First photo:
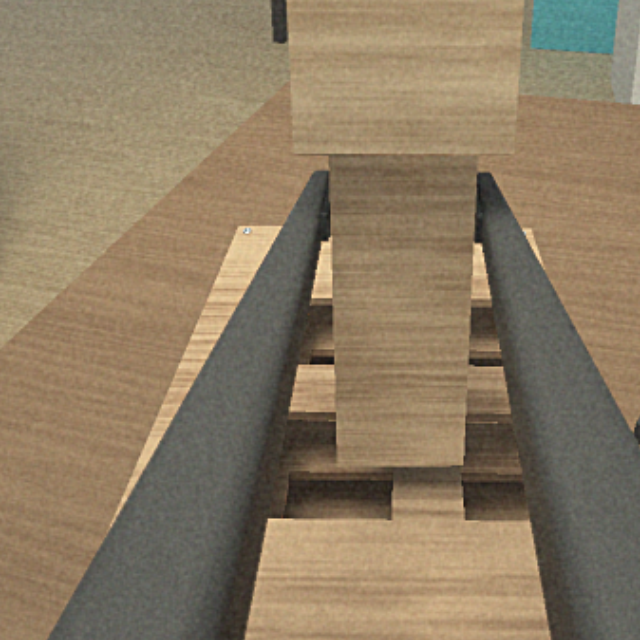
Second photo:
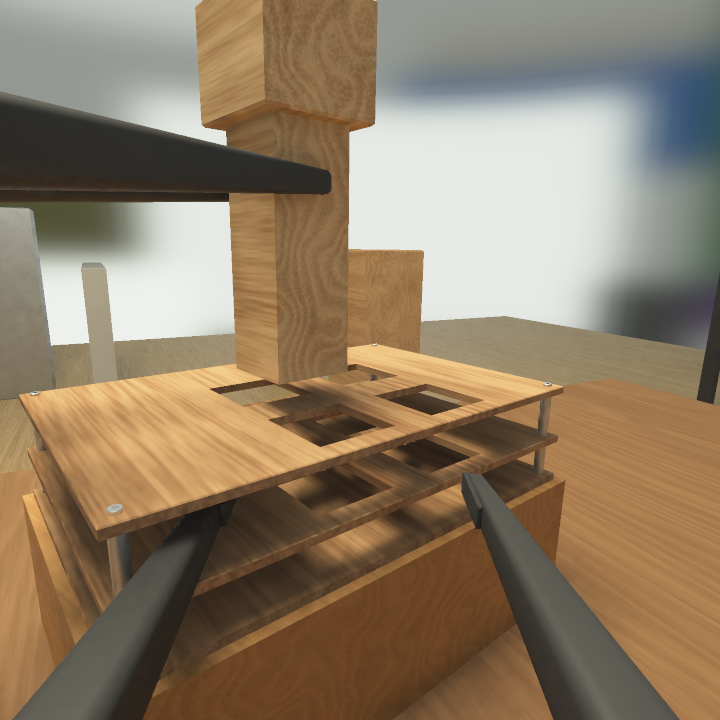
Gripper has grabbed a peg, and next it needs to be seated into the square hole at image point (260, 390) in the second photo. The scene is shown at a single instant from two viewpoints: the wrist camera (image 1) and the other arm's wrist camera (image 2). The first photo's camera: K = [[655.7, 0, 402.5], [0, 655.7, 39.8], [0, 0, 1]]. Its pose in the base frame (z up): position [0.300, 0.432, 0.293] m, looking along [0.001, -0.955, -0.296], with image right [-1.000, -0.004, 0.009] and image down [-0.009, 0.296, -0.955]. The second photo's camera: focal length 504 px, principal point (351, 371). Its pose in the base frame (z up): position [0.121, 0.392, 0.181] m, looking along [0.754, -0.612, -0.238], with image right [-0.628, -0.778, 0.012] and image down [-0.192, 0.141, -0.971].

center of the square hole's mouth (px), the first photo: (334, 461)
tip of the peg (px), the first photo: (399, 413)
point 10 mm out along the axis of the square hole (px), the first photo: (333, 434)
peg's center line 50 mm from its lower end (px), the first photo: (401, 268)
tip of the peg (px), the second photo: (291, 370)
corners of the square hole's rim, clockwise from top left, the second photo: (208, 388), (273, 377), (312, 393), (243, 407)
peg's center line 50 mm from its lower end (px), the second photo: (289, 250)
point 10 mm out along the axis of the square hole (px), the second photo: (259, 369)
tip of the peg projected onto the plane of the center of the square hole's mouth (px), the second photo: (291, 398)
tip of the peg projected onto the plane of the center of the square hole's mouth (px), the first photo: (399, 446)
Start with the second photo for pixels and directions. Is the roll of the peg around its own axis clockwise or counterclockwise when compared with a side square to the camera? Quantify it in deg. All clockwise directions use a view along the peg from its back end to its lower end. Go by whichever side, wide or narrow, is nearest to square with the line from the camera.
counterclockwise, 33°
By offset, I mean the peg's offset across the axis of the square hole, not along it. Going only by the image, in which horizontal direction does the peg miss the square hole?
Rightward
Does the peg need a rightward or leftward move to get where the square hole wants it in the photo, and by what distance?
Leftward, 14 mm
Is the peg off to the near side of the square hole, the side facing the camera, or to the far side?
near
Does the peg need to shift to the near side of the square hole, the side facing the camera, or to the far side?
far
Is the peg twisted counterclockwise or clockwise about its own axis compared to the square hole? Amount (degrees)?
counterclockwise, 1°
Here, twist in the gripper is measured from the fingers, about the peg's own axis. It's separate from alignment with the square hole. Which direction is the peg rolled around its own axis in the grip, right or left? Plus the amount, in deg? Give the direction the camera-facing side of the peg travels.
right, 1°
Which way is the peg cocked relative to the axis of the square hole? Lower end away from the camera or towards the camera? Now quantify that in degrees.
0°
